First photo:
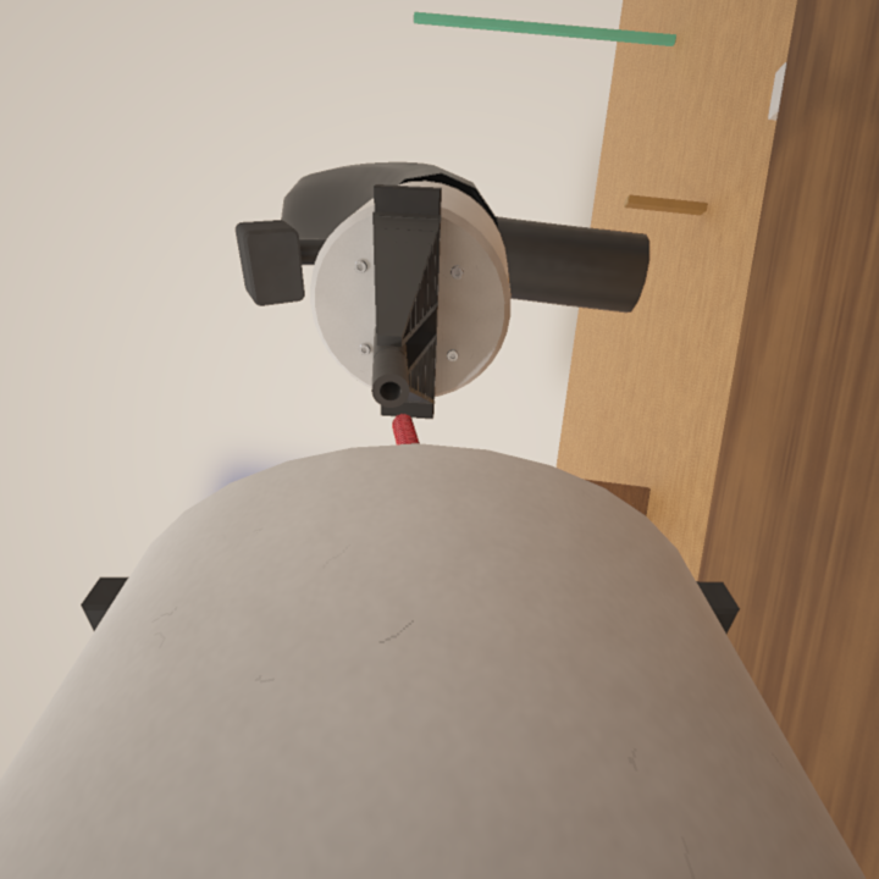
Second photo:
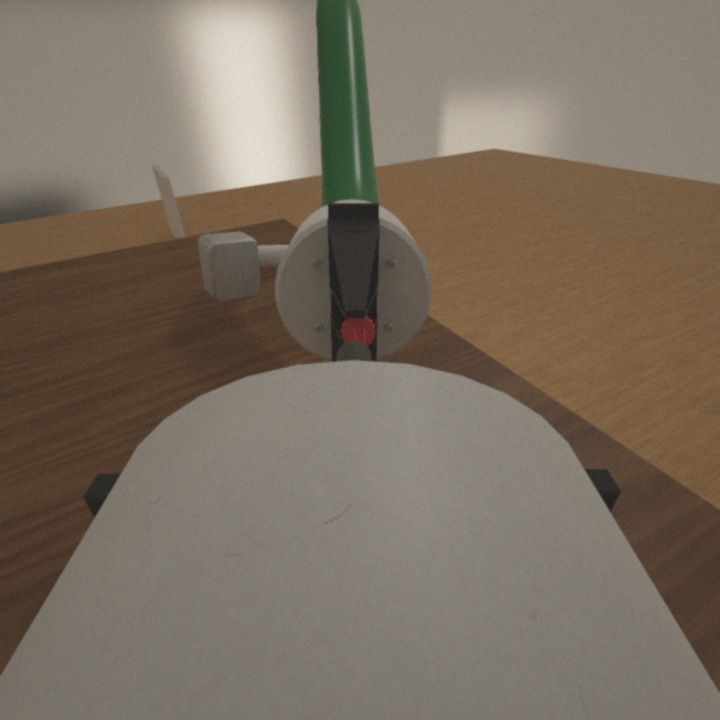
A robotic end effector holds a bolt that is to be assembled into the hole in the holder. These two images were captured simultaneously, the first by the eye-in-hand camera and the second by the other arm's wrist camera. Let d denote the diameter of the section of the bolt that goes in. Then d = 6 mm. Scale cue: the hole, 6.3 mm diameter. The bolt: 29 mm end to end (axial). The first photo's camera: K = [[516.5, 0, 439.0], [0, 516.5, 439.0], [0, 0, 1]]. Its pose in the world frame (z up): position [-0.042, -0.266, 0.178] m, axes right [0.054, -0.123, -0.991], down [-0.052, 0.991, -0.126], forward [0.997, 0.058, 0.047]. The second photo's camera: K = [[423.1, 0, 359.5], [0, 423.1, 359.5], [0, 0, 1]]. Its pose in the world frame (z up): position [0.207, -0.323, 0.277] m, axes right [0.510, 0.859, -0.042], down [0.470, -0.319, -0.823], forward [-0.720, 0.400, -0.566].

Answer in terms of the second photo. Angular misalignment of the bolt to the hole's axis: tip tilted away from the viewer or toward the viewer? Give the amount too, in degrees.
Toward, 7°

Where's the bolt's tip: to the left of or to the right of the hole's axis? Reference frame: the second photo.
Right

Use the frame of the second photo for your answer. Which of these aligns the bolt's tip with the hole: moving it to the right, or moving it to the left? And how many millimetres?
Left, 1.4 mm

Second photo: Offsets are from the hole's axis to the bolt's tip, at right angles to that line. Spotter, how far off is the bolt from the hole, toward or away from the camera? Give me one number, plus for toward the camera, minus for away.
-3.0 mm

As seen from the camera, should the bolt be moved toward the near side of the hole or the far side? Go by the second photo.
near
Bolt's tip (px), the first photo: [402, 423]
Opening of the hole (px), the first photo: [390, 391]
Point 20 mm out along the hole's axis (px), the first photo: [391, 427]
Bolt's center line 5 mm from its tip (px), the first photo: [405, 433]
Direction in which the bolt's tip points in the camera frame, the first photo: [-0.20, -0.55, 0.81]
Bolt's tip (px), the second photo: [357, 347]
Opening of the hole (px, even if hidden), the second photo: [353, 356]
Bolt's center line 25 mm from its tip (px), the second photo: [358, 332]
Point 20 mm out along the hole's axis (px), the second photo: [353, 335]
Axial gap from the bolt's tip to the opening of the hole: 15.6 mm
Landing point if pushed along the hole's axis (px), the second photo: [358, 365]
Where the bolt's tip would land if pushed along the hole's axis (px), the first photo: [400, 395]

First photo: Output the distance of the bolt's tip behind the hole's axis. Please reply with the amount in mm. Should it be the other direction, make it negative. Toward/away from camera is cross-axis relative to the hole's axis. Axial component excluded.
+1.5

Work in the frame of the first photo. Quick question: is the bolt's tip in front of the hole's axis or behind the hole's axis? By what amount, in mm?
Behind, 1.5 mm

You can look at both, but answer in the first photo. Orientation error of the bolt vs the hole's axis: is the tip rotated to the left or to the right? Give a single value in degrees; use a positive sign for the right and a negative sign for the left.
-7

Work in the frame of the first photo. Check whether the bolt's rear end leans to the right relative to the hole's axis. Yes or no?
Yes
